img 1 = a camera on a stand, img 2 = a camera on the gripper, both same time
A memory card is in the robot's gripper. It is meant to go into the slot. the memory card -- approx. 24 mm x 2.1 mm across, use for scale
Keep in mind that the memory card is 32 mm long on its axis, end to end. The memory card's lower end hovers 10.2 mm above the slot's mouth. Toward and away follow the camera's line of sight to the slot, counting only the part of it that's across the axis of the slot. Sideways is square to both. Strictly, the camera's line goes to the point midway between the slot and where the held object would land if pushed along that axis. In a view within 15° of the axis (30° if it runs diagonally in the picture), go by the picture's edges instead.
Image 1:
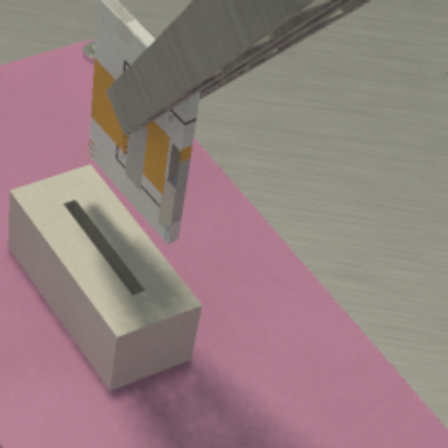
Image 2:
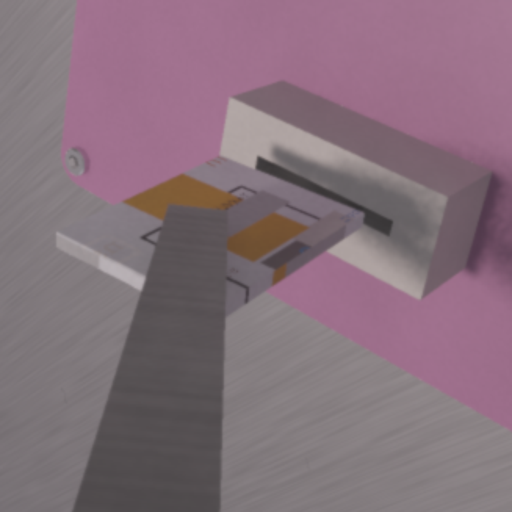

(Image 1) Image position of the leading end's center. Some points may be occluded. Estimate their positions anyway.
(132, 196)
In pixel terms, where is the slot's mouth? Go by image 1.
(103, 246)
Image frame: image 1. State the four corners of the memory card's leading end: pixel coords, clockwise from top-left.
(88, 155), (98, 151), (178, 240), (167, 245)
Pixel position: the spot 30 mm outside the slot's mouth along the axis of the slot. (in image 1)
(118, 105)
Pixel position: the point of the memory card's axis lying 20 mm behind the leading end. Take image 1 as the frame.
(142, 103)
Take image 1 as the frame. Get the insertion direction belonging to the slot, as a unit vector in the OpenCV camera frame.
[-0.06, 0.59, 0.80]
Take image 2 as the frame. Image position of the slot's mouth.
(320, 194)
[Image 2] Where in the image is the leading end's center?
(289, 189)
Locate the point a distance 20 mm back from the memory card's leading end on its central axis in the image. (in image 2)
(196, 240)
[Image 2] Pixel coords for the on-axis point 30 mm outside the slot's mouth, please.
(186, 259)
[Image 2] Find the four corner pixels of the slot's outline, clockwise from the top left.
(257, 154), (393, 221), (389, 236), (254, 169)
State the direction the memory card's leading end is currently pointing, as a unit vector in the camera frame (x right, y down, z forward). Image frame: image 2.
[0.58, -0.26, 0.77]
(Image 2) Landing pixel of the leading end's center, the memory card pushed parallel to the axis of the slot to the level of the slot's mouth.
(330, 170)
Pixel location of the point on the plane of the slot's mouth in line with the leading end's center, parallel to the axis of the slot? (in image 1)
(126, 241)
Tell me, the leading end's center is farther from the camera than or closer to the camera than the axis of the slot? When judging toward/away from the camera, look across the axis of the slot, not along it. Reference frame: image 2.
Closer
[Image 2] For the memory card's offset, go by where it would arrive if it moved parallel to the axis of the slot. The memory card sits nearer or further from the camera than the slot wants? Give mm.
Nearer, 3.5 mm.
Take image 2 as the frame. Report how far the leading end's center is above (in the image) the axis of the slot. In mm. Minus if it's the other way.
2.5
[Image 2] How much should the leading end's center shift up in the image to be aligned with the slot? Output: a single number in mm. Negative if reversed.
-2.5
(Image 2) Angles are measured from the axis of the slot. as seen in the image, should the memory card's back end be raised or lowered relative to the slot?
it should be raised.
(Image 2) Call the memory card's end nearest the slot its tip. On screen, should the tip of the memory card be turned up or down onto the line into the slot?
down
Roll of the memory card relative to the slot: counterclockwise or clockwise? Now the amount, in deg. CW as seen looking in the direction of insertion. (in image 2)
4° counterclockwise
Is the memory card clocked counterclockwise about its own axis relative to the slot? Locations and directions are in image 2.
Yes
